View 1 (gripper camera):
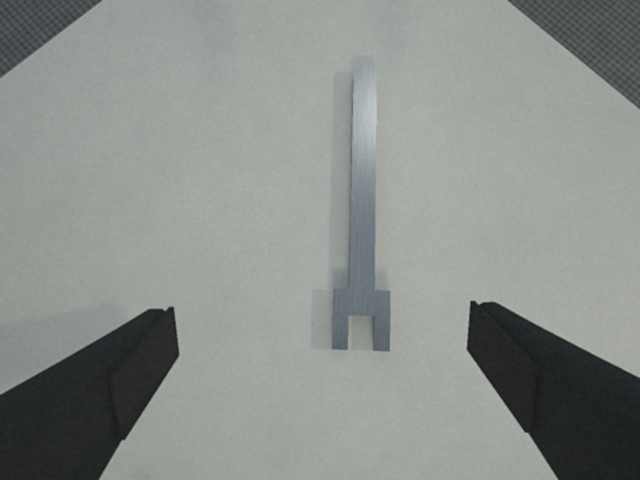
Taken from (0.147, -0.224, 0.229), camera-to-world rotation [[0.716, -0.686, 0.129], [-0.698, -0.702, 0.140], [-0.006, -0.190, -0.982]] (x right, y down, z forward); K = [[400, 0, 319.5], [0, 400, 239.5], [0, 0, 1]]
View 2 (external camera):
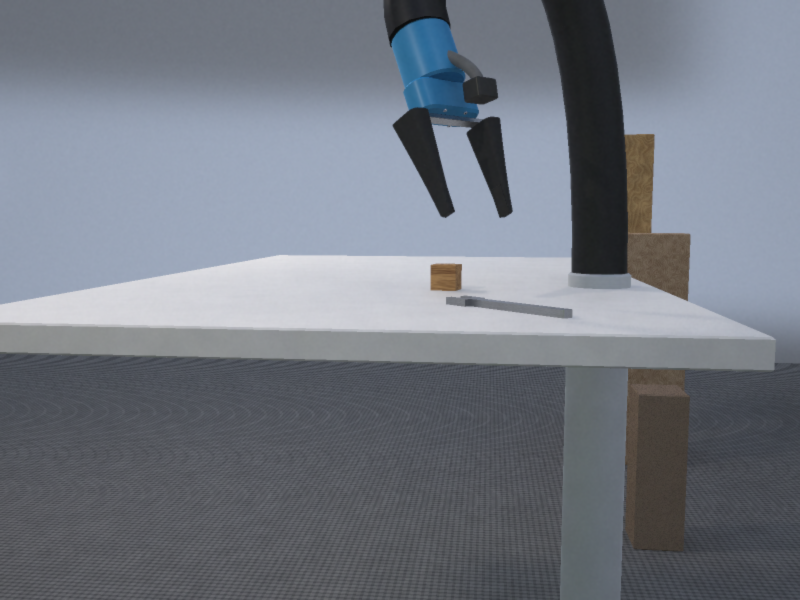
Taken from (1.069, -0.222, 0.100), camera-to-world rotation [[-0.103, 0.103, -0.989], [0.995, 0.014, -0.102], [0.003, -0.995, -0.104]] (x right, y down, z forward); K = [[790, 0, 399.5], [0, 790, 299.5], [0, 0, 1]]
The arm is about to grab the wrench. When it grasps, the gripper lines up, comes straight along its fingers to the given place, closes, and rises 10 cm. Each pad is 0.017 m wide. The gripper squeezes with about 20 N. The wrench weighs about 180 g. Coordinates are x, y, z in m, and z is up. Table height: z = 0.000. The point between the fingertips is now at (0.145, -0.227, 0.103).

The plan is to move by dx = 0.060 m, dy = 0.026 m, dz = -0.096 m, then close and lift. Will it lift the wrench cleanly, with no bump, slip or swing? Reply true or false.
true

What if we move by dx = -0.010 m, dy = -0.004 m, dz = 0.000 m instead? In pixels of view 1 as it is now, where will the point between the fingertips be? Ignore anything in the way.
(307, 361)

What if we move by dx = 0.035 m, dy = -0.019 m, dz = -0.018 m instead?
(429, 297)

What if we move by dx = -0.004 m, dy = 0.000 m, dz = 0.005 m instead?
(312, 338)

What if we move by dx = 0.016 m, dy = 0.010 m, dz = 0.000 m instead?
(336, 268)
